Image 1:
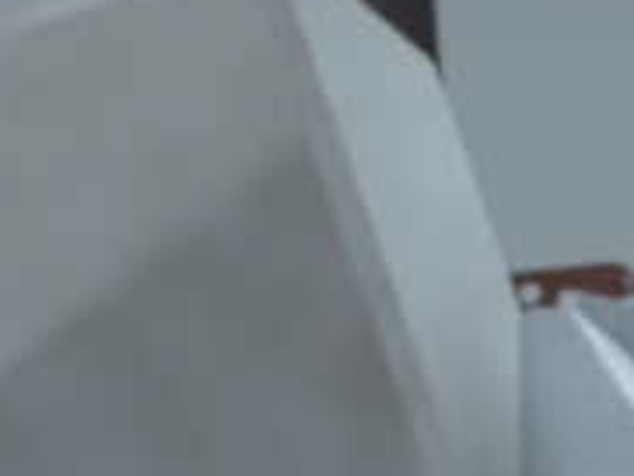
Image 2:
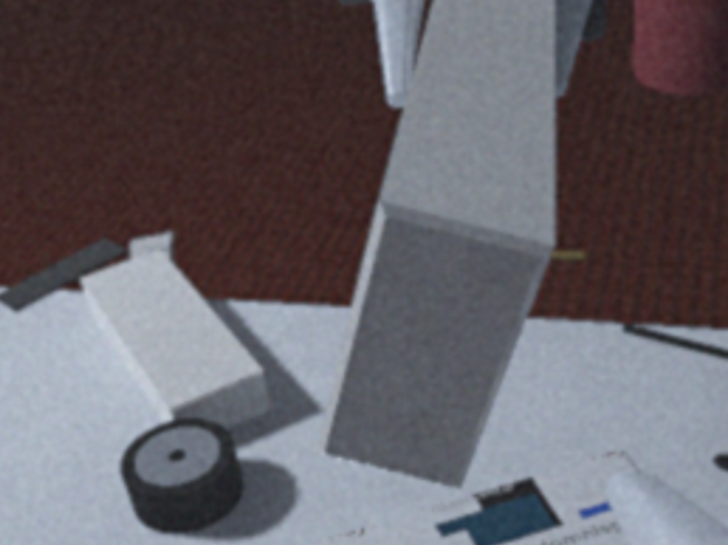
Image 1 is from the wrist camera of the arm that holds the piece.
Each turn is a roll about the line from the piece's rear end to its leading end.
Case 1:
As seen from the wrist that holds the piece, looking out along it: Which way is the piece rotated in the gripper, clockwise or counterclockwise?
counterclockwise

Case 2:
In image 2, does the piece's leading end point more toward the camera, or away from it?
toward
